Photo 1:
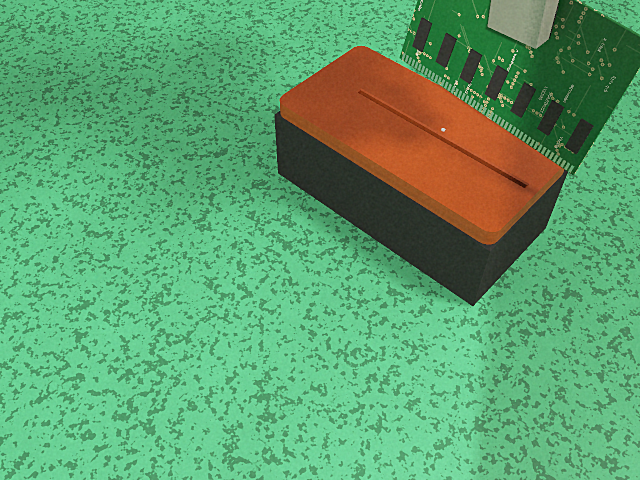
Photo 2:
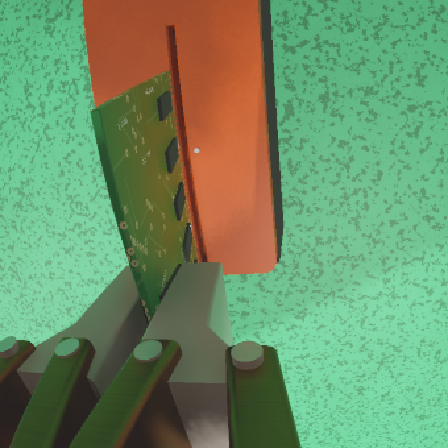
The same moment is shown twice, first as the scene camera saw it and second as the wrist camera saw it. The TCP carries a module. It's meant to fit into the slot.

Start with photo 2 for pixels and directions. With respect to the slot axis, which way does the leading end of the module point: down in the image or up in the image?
up
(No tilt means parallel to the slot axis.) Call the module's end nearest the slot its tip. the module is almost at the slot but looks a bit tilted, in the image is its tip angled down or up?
its tip is angled up.
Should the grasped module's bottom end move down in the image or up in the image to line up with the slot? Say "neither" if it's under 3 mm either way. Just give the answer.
up
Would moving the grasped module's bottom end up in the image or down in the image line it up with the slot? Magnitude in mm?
up, 17.8 mm
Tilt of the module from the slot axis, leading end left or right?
left
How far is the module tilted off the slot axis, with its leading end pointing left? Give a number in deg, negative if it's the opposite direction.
10
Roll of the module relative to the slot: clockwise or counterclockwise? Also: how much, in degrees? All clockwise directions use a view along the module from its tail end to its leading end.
clockwise, 2°
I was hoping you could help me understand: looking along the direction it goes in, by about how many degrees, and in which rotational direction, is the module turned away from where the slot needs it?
2° clockwise
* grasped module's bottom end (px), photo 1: (482, 112)
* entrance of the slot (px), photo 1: (437, 134)
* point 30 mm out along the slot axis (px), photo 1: (446, 84)
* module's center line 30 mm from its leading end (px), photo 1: (507, 56)
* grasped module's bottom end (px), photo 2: (188, 214)
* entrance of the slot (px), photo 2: (185, 151)
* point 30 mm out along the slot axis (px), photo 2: (157, 173)
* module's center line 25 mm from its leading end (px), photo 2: (180, 253)
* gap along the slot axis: 21.3 mm
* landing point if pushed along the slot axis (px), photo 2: (202, 194)
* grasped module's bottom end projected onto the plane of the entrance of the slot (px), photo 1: (473, 147)
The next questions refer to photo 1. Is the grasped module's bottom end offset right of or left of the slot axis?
right
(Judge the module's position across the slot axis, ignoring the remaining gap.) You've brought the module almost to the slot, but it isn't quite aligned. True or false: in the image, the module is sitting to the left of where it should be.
False
